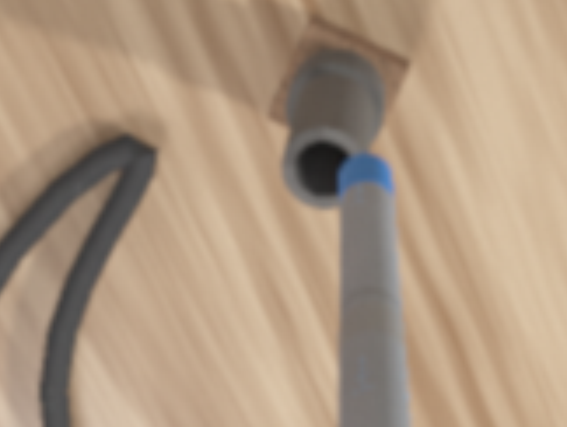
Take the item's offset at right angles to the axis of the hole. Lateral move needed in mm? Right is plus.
-7.4 mm
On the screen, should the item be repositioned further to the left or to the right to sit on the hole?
It should be repositioned further to the left.
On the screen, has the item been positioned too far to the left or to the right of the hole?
It has been positioned too far to the right.
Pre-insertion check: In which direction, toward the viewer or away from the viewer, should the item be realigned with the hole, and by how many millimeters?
Away from the viewer, 2.5 mm
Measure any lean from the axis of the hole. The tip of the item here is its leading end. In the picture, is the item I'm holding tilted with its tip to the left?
Yes
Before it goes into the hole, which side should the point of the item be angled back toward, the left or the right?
It should be angled back toward the right.
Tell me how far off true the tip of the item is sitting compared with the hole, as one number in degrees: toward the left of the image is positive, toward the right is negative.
3°
